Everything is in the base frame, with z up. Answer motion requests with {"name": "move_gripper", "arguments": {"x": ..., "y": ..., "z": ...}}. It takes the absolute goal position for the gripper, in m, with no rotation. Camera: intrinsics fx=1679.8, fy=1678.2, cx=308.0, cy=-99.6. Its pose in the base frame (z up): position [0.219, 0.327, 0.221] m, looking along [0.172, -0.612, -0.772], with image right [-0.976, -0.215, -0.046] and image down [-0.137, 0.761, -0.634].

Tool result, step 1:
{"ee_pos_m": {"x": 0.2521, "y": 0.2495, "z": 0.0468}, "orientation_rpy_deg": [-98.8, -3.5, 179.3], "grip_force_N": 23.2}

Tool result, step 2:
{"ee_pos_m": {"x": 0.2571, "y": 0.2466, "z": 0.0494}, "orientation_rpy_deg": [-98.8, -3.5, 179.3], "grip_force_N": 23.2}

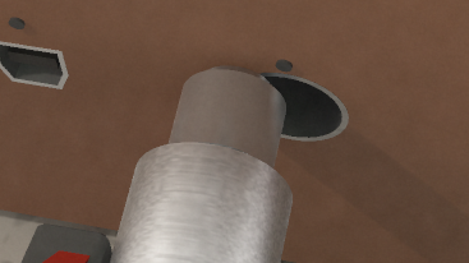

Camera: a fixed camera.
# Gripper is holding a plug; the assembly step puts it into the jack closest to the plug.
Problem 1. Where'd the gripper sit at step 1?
{"x": 0.2521, "y": 0.2495, "z": 0.0468}

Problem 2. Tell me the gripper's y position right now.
0.2466 m

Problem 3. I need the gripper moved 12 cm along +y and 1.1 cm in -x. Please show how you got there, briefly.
Now at {"x": 0.2571, "y": 0.2466, "z": 0.0494}
Move by {"x": -0.0110, "y": 0.1200, "z": 0.0000}
x: 0.2571 - 0.0110 = 0.2461
y: 0.2466 + 0.1200 = 0.3666
z: 0.0494 + 0.0000 = 0.0494
Final answer: {"name": "move_gripper", "arguments": {"x": 0.2461, "y": 0.3666, "z": 0.0494}}
